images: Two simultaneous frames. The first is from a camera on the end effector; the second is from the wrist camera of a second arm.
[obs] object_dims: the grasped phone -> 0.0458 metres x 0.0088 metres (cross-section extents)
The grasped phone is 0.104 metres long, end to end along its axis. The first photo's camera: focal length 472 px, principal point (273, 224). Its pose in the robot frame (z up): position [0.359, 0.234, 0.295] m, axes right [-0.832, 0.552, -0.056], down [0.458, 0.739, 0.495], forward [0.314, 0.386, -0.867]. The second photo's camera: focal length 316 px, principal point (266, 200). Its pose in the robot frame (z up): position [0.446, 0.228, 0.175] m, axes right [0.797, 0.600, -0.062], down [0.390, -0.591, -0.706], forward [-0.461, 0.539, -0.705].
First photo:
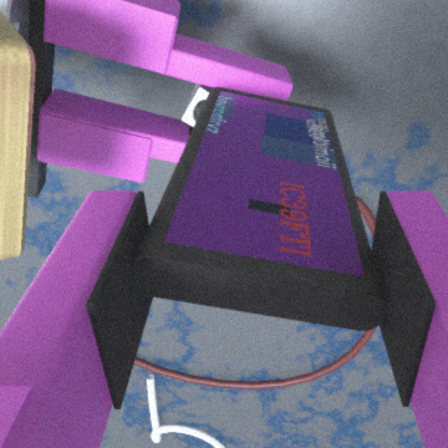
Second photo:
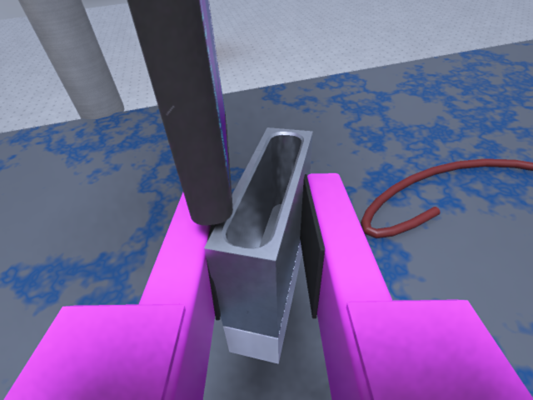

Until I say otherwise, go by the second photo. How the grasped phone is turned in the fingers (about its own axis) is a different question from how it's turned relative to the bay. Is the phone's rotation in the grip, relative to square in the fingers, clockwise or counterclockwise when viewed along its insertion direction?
Clockwise

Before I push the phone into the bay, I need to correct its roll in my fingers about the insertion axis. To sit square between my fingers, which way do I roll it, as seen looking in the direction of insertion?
Counterclockwise

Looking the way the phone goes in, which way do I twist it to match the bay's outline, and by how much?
Clockwise, 21°

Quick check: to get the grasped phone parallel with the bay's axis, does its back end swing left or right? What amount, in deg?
Right, 1 degree

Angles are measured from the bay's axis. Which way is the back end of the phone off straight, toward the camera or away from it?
Toward the camera, by 2°.

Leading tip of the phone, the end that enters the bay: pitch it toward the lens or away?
Toward the lens

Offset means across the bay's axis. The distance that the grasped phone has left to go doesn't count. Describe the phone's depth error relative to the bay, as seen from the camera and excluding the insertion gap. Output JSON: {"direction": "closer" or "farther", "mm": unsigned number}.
{"direction": "farther", "mm": 5.1}

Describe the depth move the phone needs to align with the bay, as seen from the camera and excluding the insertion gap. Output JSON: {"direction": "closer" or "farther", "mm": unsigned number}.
{"direction": "closer", "mm": 5.1}

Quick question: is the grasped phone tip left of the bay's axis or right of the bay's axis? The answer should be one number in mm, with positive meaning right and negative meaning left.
-14.2

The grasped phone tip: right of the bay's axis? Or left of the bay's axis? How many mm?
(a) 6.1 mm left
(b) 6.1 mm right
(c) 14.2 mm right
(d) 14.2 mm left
d
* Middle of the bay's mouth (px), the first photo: (250, 139)
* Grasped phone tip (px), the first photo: (270, 109)
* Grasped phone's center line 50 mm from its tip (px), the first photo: (267, 167)
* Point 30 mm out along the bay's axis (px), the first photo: (247, 174)
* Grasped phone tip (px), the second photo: (211, 160)
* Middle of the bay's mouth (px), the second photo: (270, 176)
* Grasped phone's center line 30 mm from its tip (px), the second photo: (186, 29)
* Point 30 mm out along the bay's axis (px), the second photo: (265, 48)
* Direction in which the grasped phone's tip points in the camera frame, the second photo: [0.05, 0.74, 0.67]
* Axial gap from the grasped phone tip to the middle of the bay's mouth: 3.3 mm
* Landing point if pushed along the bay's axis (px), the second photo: (213, 171)
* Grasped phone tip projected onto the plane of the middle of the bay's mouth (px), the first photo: (270, 106)

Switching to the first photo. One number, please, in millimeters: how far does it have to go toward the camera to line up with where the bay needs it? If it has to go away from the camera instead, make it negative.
-13.0 mm

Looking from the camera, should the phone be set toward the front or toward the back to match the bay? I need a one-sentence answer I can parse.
It should be set toward the back.
